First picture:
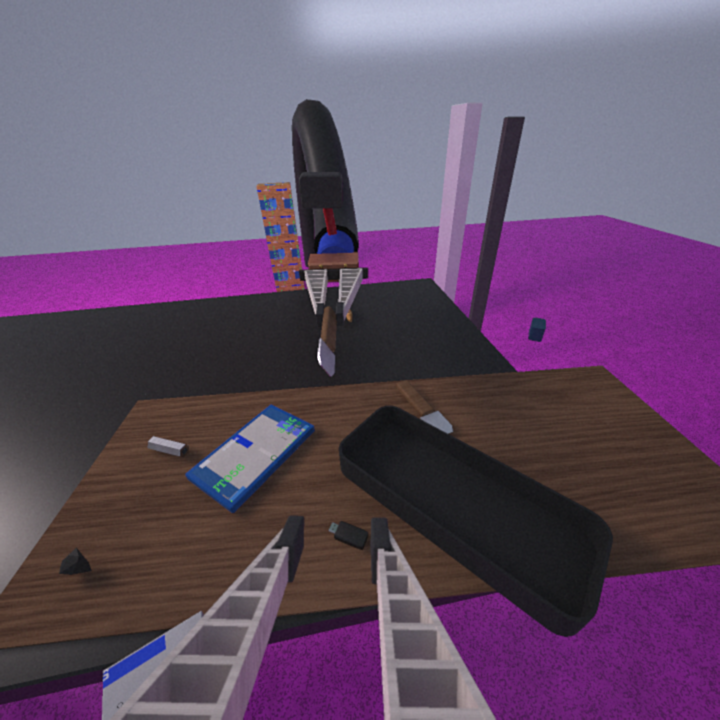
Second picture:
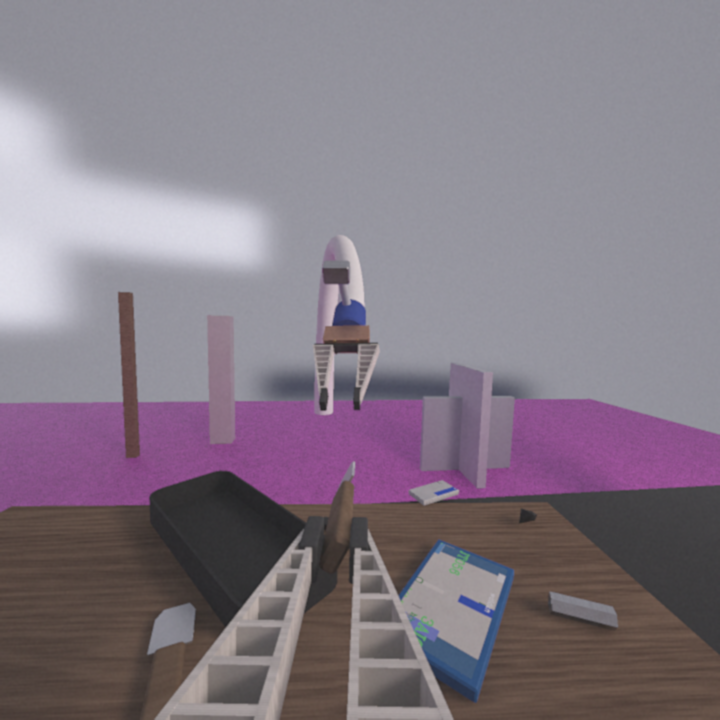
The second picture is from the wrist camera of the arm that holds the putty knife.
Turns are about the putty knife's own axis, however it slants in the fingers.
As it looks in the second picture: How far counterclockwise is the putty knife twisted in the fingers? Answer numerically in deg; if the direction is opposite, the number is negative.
-27
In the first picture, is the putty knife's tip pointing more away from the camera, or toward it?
Toward
